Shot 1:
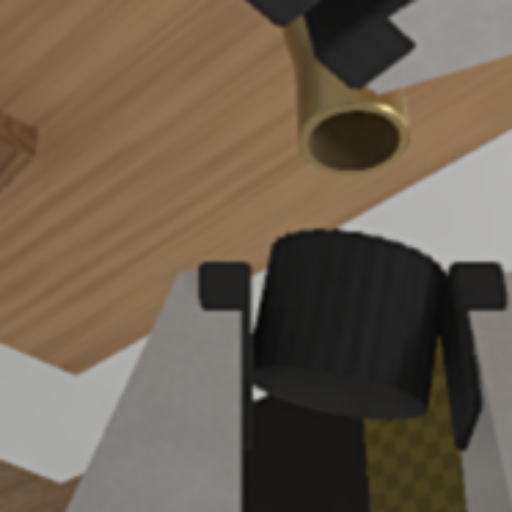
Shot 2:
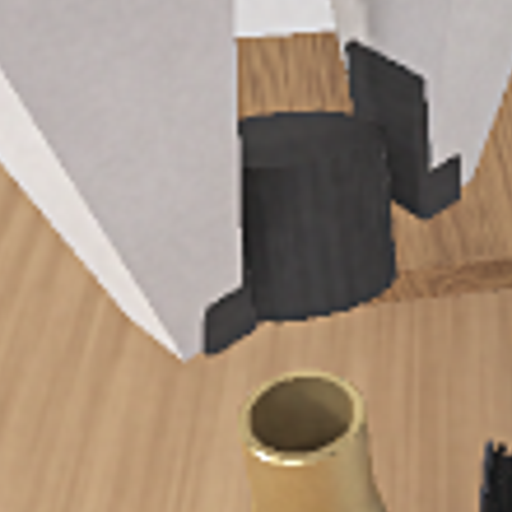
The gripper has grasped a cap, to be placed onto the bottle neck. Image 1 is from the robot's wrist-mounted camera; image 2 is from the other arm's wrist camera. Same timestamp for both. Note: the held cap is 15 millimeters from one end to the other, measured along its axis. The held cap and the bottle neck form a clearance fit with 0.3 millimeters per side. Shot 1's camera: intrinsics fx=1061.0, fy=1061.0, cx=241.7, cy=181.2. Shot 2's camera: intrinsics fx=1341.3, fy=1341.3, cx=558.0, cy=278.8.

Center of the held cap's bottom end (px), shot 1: (357, 263)
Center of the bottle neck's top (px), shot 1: (354, 141)
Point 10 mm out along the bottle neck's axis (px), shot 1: (359, 206)
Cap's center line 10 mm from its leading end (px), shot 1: (342, 351)
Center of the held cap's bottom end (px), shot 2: (298, 282)
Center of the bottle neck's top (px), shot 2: (301, 414)
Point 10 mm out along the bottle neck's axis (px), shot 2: (291, 347)
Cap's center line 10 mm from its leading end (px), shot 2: (285, 185)
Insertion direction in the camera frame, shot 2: [-0.02, 0.75, 0.66]
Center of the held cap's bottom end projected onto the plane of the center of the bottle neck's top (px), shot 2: (317, 415)
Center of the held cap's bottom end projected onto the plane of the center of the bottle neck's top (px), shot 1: (346, 133)

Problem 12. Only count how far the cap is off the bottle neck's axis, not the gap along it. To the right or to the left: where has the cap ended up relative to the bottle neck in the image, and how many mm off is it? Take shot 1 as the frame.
To the left, 0.8 mm

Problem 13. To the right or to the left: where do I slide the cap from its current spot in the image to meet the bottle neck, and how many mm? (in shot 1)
To the right, 0.8 mm

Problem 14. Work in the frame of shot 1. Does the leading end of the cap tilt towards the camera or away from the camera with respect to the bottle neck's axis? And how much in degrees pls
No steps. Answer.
Towards, 14.4°

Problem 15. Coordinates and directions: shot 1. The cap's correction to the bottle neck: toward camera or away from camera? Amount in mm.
Away from camera, 1.6 mm.

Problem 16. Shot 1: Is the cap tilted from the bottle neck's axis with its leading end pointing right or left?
Right
